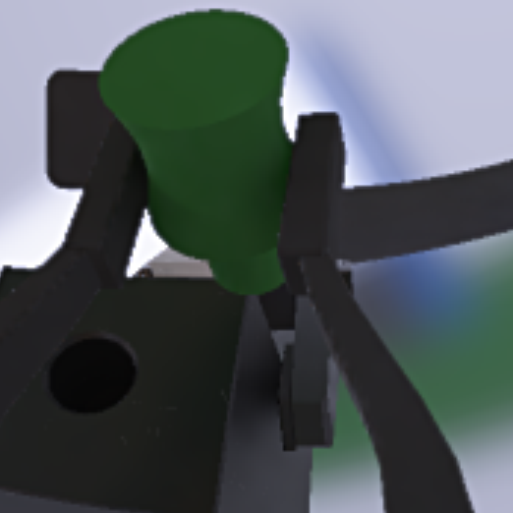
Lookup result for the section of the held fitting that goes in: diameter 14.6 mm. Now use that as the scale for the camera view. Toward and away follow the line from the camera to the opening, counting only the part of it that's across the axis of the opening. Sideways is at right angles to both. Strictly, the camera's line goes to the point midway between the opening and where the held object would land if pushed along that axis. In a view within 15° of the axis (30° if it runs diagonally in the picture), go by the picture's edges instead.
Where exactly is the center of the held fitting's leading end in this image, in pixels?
(253, 263)
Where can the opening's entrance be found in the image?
(89, 371)
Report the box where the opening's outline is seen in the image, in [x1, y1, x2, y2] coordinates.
[46, 335, 133, 410]
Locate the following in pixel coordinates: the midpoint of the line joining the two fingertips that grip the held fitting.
(228, 136)
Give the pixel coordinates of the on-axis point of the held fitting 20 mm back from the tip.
(227, 182)
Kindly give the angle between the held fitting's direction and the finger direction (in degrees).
90
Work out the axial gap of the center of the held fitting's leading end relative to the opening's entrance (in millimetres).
9.2
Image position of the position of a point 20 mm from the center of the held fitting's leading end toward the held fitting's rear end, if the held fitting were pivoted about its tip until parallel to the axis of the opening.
(227, 182)
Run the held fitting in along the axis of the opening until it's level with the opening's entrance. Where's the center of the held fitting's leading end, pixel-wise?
(265, 295)
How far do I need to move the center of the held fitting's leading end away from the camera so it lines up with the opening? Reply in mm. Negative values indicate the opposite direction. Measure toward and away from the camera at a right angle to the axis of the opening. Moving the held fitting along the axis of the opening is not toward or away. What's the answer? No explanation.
-0.8
